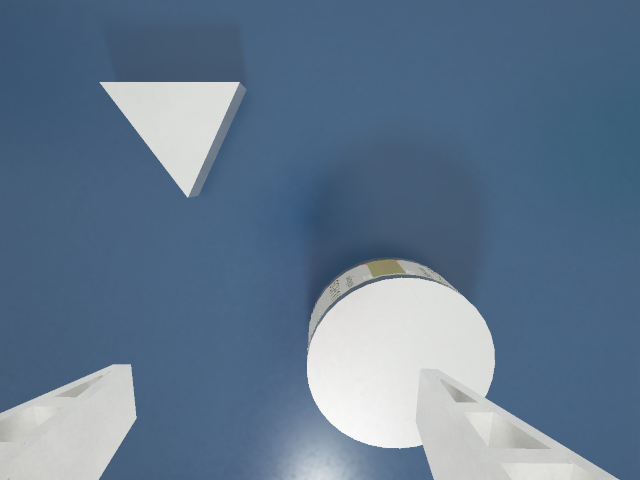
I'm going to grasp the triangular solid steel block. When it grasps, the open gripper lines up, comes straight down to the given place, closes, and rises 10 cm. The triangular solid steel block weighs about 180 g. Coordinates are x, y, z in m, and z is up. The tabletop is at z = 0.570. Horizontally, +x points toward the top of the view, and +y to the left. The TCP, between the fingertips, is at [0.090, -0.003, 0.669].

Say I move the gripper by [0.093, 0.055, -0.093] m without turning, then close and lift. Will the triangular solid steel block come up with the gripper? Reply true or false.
true

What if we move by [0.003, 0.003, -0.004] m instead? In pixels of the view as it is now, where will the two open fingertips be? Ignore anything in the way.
[129, 370] and [402, 374]

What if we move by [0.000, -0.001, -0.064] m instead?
[212, 299] and [379, 301]

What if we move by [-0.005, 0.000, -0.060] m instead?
[208, 314] and [378, 316]
